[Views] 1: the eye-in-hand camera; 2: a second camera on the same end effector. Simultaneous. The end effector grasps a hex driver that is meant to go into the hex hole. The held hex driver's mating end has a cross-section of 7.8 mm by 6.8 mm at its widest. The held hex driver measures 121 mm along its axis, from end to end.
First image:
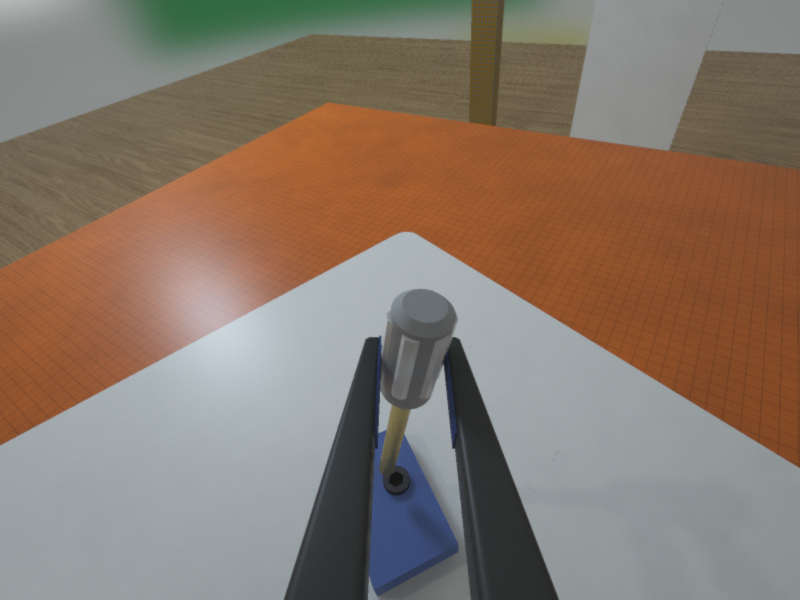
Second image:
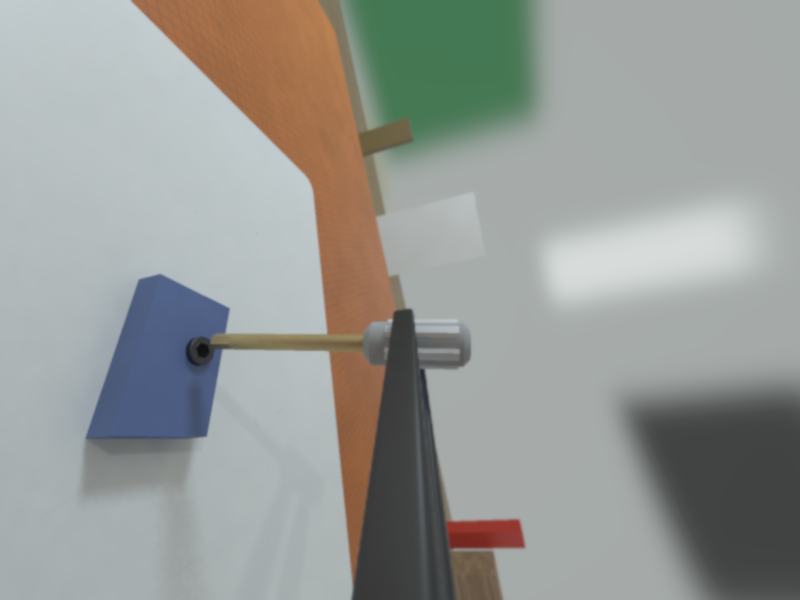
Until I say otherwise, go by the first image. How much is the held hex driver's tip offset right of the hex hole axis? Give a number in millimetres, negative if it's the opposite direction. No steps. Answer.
-3.6
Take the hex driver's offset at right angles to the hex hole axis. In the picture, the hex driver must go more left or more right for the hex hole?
More right
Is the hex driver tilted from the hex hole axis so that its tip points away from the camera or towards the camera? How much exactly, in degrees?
away, 5 deg
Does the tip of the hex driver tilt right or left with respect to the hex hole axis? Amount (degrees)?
left, 11 deg
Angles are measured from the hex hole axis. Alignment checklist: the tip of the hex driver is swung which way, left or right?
left
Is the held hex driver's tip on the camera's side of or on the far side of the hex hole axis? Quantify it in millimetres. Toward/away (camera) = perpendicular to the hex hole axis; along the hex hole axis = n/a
far side, 1.7 mm
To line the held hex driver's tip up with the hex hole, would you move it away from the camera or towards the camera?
towards
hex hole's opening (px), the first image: [396, 478]
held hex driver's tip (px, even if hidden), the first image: [386, 469]
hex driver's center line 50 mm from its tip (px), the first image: [397, 421]
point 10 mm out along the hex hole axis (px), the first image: [394, 470]
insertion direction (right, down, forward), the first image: [0.09, 0.72, 0.68]
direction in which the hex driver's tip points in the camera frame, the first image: [-0.12, 0.69, 0.71]
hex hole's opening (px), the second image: [203, 350]
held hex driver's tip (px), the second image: [215, 341]
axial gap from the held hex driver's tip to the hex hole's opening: 9.8 mm
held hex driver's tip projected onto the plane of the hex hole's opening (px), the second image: [198, 344]
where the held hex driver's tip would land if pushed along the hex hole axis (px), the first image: [388, 477]
